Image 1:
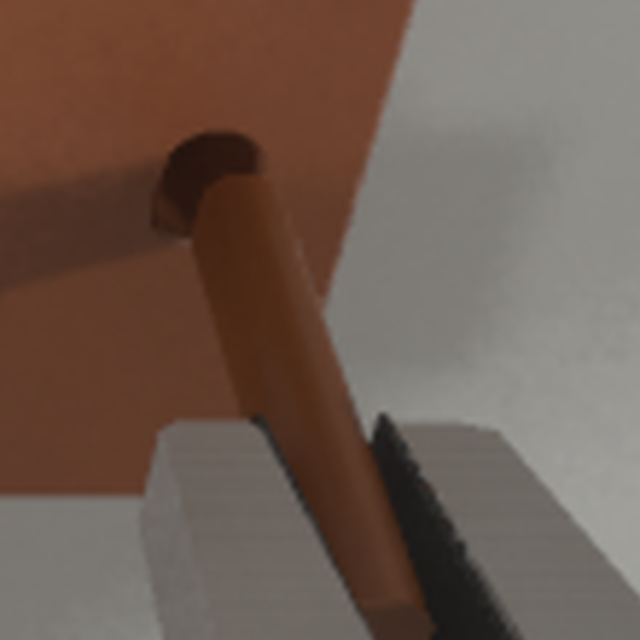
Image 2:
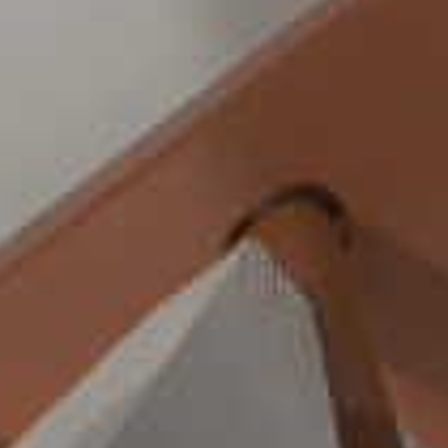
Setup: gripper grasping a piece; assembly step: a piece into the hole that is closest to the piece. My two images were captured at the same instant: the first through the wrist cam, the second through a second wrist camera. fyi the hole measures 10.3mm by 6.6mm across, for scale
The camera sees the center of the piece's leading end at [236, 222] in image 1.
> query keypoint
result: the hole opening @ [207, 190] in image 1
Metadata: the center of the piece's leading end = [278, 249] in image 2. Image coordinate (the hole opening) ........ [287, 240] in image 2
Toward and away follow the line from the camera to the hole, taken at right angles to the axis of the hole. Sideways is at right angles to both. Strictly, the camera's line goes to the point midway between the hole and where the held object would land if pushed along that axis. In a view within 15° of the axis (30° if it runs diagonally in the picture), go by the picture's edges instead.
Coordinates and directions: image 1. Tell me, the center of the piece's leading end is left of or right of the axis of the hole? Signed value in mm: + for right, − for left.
0.7

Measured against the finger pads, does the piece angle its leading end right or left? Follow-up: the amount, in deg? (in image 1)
9 degrees right

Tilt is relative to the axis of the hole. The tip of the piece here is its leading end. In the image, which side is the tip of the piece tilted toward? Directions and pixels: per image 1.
Right

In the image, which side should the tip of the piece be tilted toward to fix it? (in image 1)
Left
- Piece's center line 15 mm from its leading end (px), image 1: [292, 399]
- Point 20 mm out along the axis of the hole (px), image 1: [330, 423]
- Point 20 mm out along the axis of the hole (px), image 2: [284, 324]
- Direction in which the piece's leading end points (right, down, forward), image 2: [-0.10, -0.25, 0.96]
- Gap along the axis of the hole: 3.4 mm
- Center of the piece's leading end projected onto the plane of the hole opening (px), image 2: [279, 236]
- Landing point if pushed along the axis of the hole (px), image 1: [217, 186]

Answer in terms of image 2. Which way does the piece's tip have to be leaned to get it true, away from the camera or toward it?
Away

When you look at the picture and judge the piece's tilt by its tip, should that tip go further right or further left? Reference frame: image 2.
The tip should go further right.

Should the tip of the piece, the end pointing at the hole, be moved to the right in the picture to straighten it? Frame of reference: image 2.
Yes
